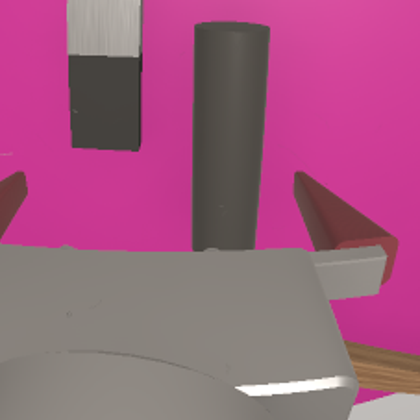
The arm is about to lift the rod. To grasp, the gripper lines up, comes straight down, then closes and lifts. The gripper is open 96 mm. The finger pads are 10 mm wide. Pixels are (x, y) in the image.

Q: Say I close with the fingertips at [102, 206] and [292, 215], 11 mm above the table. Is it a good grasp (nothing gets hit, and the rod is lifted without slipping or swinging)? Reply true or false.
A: true
